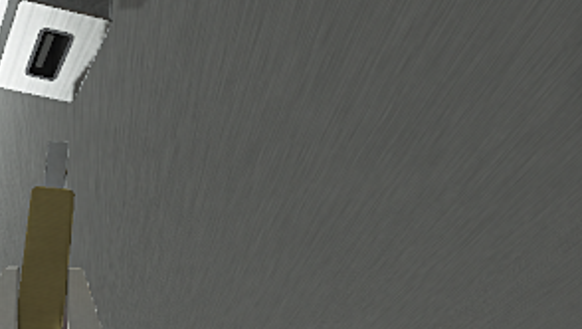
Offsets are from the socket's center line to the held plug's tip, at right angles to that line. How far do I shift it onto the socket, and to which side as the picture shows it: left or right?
3.4 mm to the left

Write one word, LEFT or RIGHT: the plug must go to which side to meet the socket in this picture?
LEFT

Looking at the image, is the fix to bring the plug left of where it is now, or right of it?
The fix is to bring it left.

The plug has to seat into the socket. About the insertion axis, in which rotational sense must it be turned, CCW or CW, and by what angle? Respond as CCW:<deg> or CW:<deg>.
CW:15

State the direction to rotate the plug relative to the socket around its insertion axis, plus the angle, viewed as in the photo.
clockwise, 15°

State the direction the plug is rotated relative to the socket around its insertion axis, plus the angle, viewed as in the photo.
counterclockwise, 15°

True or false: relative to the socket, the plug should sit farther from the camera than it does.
False

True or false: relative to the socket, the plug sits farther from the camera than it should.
True

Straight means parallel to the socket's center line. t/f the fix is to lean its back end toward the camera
true

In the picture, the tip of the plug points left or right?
right
